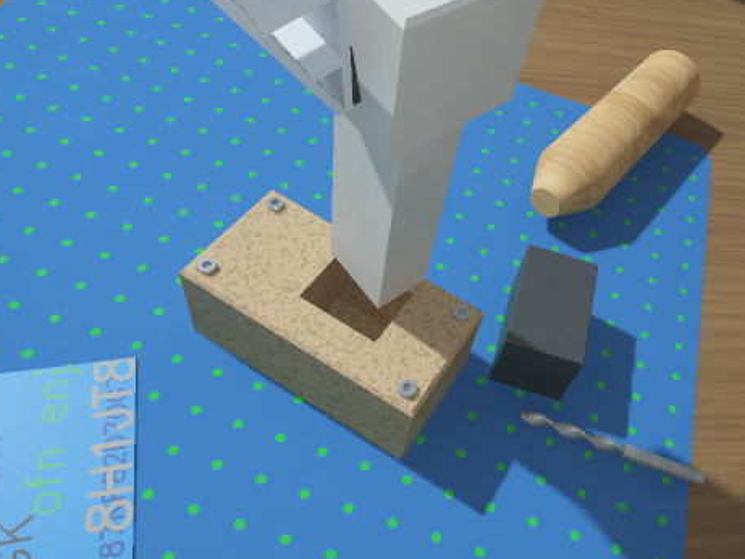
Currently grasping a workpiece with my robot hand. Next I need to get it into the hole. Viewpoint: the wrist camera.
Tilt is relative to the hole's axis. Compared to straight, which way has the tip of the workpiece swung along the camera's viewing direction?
Away from the camera

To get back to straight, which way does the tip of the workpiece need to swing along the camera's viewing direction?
Toward the camera

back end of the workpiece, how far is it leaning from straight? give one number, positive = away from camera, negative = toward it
-4°

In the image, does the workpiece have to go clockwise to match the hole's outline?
No.

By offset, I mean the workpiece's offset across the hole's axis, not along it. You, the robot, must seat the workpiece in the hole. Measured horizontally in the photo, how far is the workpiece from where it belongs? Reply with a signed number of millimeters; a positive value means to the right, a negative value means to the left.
+5.1 mm

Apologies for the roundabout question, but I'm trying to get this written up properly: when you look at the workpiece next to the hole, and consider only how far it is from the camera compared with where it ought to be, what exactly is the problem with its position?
It's too far from the camera

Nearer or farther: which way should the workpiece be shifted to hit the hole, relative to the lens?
Nearer

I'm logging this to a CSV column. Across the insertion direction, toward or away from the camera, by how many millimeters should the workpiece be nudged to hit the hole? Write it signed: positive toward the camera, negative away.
9.5
